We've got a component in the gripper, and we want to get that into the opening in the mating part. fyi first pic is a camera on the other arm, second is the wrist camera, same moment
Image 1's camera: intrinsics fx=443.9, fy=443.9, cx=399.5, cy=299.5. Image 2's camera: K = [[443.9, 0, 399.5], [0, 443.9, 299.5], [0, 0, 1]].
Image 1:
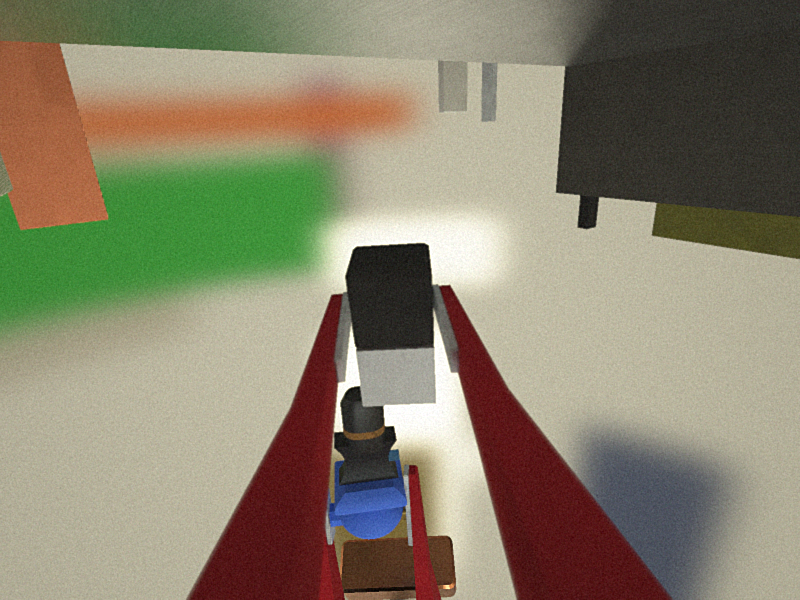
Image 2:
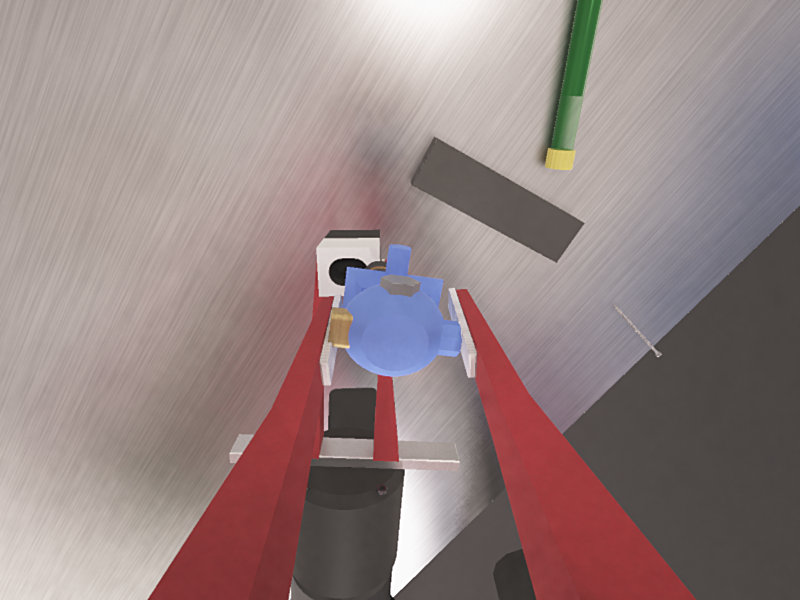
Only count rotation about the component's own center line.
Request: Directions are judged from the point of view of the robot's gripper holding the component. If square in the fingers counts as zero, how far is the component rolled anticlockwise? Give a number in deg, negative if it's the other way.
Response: -11
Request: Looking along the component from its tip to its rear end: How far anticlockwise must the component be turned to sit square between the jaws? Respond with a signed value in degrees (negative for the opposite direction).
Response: -11
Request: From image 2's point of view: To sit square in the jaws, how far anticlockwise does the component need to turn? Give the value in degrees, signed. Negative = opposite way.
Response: 11
